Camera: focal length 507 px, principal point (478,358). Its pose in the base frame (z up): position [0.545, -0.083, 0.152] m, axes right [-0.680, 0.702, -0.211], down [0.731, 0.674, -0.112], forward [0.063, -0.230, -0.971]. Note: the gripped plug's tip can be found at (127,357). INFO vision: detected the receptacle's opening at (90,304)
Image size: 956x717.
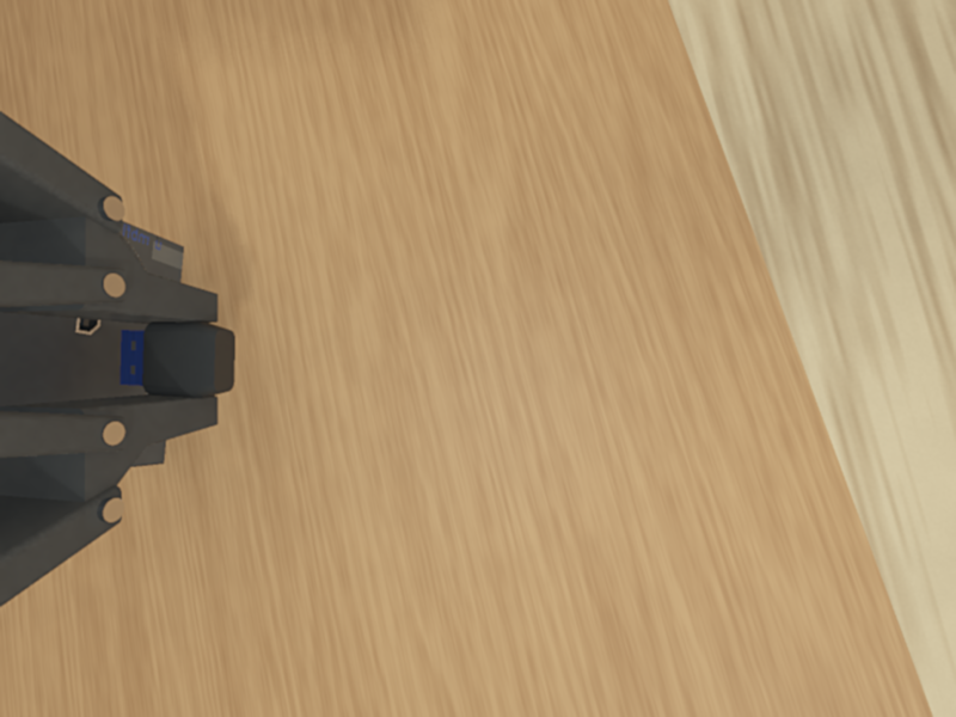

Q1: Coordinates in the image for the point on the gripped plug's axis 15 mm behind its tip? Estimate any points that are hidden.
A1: (175,359)

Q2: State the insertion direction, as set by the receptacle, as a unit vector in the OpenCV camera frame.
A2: [-0.98, 0.00, 0.21]

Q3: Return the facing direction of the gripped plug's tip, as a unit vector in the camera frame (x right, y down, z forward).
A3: [-0.97, -0.03, 0.23]

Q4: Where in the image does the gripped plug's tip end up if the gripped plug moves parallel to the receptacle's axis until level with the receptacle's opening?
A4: (86,357)

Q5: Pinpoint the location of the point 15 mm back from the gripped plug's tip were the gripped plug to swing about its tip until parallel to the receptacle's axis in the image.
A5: (176,357)

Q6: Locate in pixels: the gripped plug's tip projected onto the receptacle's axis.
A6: (131,303)

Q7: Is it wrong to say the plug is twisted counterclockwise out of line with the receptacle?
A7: No

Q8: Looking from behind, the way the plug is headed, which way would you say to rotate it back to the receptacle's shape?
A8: Clockwise.

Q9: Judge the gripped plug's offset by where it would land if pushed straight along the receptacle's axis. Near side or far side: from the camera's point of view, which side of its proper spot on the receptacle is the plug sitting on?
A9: Near side

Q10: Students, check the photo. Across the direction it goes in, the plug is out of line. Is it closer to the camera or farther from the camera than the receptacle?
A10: Closer

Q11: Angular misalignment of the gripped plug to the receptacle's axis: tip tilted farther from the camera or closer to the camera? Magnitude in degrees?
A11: 1 deg farther

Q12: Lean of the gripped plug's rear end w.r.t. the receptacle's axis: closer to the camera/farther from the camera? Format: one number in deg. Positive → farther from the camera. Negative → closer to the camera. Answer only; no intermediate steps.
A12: -1

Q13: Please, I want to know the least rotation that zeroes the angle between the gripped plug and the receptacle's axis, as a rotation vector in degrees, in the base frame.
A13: [-1, -1, 2]

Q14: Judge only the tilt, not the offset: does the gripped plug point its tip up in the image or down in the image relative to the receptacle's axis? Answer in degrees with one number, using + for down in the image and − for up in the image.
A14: -1

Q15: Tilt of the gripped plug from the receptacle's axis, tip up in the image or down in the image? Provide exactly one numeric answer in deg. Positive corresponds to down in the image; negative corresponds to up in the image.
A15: -1

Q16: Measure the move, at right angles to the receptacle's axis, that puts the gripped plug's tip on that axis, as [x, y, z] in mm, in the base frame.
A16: [-10.4, -9.5, 0.4]

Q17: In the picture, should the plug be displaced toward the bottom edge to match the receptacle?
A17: No

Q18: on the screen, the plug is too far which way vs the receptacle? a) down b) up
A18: a
